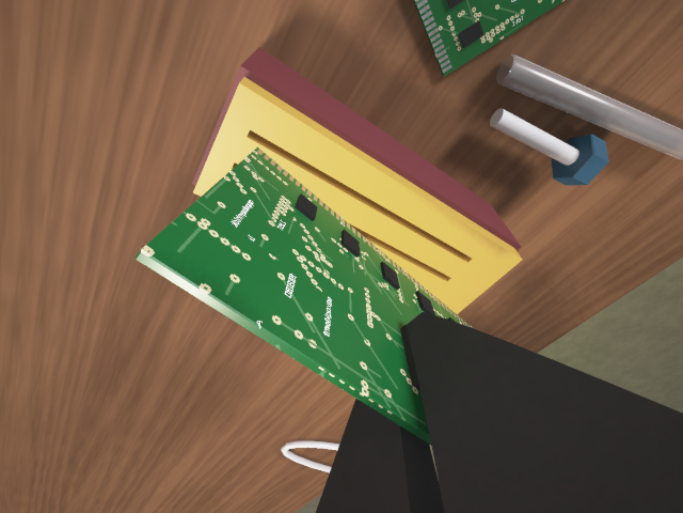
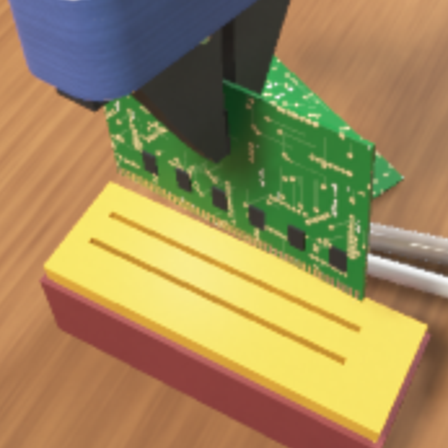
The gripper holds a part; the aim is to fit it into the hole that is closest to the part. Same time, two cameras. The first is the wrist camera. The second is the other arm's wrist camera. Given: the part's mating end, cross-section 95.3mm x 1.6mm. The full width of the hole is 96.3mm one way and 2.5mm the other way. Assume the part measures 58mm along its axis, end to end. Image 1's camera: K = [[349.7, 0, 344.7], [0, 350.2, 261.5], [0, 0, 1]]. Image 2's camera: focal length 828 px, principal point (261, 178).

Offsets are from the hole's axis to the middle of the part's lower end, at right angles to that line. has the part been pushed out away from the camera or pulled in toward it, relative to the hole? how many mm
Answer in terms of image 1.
pushed out away from the camera, 2.5 mm
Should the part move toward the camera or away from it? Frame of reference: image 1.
toward
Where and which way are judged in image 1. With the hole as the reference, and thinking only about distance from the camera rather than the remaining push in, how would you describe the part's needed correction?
Closer to the camera
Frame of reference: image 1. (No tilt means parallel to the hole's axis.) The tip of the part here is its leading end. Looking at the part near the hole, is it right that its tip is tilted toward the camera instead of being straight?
No
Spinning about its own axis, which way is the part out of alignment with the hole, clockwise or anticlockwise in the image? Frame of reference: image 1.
It's out clockwise.
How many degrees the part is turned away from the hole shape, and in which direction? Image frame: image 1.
9° clockwise
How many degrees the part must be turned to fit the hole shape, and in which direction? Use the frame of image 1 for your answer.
9° counterclockwise
